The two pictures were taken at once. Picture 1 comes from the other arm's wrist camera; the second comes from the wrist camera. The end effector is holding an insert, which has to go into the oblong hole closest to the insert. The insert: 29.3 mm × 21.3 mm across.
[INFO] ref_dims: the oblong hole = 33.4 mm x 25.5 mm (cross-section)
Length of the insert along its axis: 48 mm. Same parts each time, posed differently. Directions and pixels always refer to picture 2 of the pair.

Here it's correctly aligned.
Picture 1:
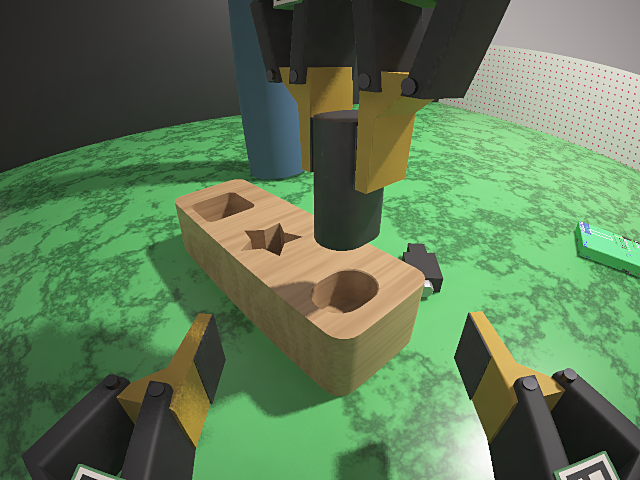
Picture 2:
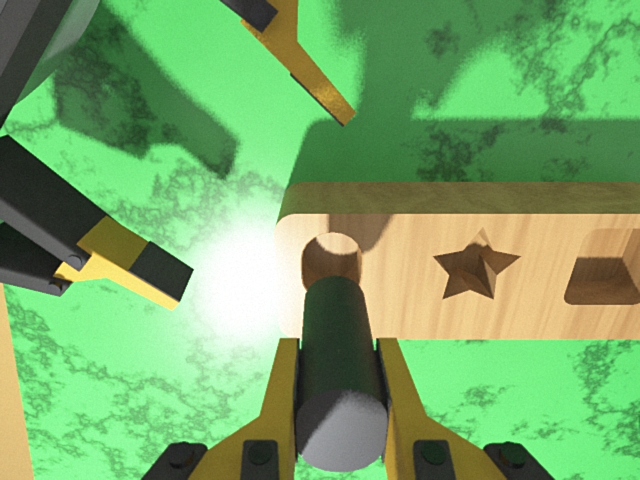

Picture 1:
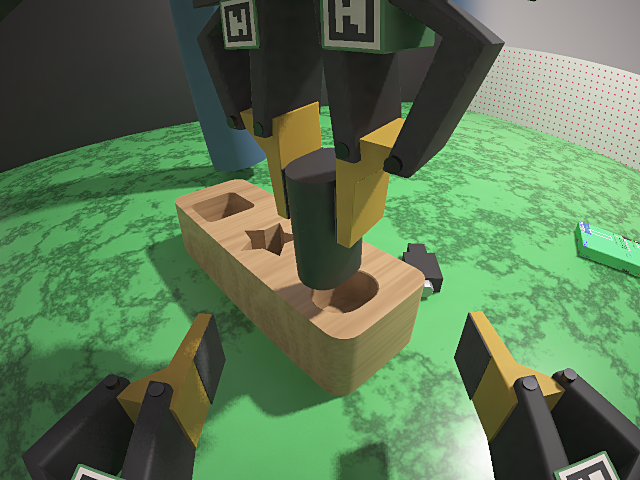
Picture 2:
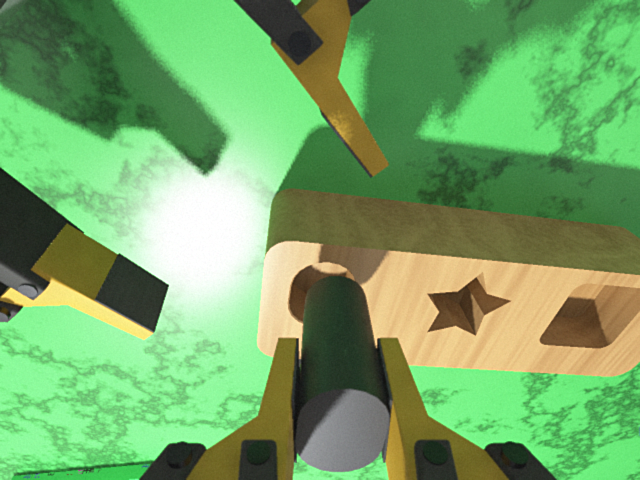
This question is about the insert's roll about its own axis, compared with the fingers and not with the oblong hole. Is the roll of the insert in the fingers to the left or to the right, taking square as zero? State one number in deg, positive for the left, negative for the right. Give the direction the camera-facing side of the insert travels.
-6.3
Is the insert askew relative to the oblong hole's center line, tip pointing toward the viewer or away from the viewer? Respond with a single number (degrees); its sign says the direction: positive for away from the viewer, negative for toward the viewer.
8.3
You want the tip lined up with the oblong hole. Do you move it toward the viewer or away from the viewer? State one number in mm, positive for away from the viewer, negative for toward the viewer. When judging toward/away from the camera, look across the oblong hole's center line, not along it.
7
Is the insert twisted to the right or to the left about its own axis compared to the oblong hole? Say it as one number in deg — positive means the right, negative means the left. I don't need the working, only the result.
-2.4
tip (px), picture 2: [334, 311]
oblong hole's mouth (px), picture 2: [322, 296]
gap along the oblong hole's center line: 15 mm

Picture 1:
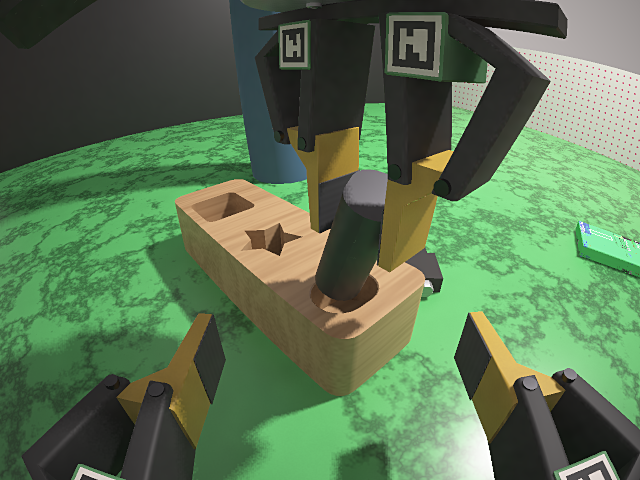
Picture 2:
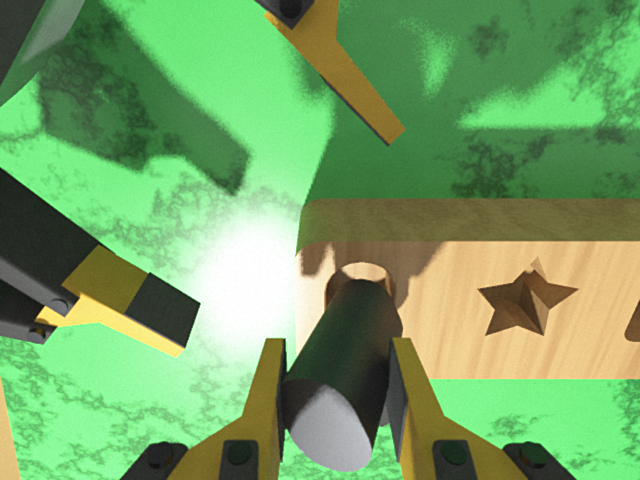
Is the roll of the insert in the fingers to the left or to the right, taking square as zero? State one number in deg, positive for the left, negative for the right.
25.6
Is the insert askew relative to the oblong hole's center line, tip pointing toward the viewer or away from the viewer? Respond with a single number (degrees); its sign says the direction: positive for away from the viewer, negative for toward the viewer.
5.9
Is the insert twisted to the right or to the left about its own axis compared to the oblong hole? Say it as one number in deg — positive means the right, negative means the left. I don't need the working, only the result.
-26.0
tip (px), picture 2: [368, 315]
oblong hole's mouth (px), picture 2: [359, 302]
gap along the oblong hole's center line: 8 mm

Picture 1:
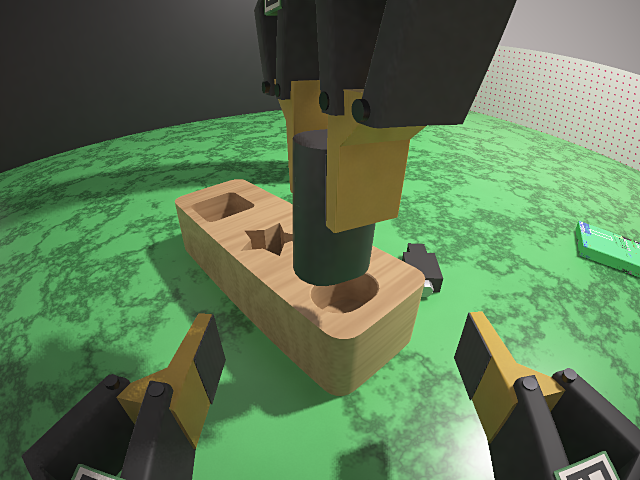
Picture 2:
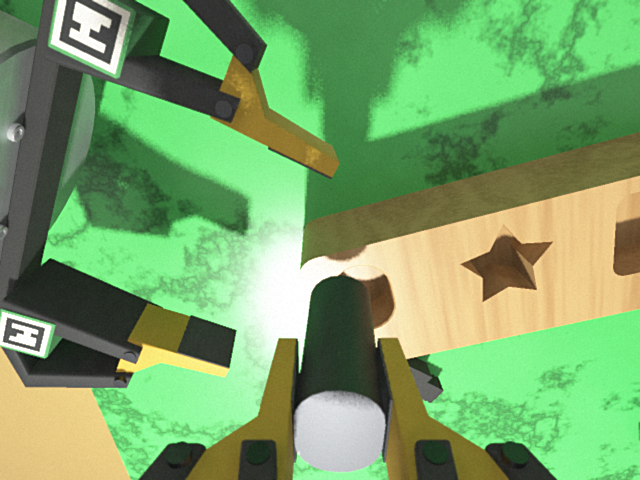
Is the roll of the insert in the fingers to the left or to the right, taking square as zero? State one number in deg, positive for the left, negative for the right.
-0.4
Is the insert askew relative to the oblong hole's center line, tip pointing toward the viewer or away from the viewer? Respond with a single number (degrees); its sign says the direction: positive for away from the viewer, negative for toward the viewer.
-0.4
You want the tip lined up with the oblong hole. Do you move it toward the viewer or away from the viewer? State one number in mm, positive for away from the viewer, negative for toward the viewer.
15
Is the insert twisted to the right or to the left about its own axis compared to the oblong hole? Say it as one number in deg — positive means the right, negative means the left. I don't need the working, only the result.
16.6
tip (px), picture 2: [339, 310]
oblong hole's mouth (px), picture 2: [363, 299]
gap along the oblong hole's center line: 26 mm
